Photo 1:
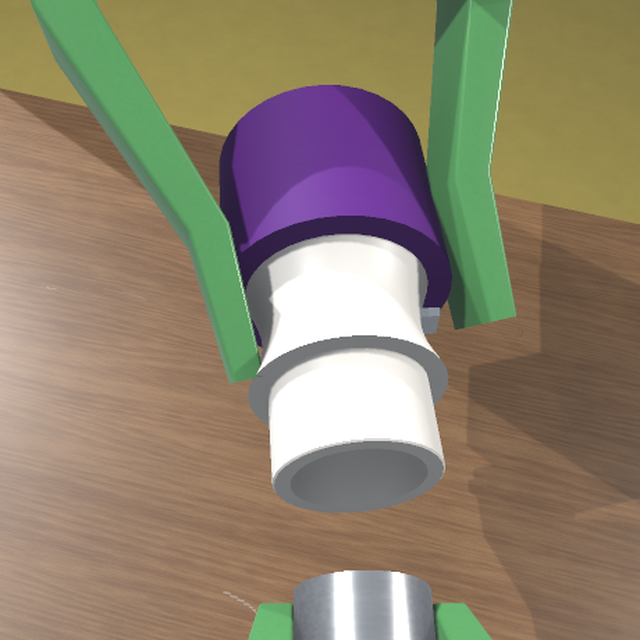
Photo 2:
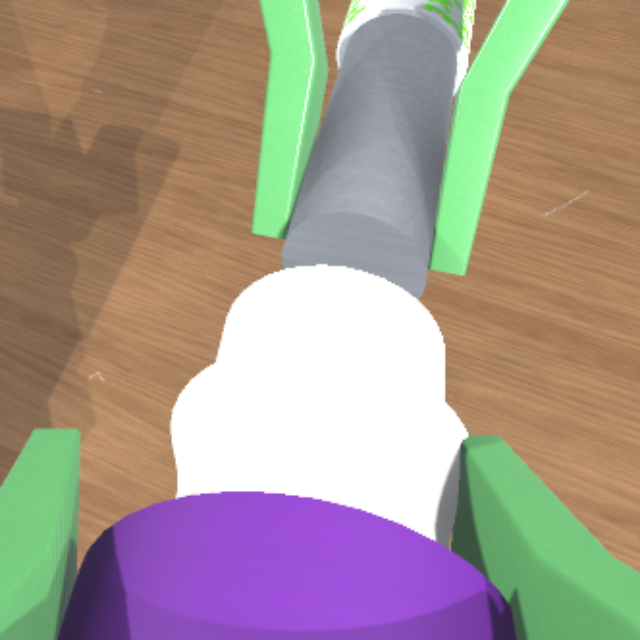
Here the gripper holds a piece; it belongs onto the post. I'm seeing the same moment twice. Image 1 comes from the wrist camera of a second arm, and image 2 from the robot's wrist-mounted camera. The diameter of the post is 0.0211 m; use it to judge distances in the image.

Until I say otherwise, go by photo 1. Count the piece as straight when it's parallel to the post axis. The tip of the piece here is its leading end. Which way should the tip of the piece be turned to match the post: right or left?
Left

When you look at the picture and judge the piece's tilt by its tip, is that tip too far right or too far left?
The tip is too far right.

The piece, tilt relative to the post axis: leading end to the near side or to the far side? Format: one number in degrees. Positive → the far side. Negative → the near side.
+1

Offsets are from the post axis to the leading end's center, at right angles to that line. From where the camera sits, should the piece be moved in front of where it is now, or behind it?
behind

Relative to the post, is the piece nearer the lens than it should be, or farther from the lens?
Nearer
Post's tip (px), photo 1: (362, 592)
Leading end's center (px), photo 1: (359, 480)
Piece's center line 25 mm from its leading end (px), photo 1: (343, 353)
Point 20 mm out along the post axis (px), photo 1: (356, 472)
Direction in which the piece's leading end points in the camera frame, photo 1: [0.08, 0.80, -0.60]
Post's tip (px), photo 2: (352, 268)
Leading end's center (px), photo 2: (333, 345)
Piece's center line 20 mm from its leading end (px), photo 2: (315, 477)
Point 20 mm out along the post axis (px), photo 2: (328, 375)
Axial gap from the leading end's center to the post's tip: 17 mm
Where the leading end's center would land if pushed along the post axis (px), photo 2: (354, 255)
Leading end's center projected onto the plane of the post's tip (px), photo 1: (363, 587)
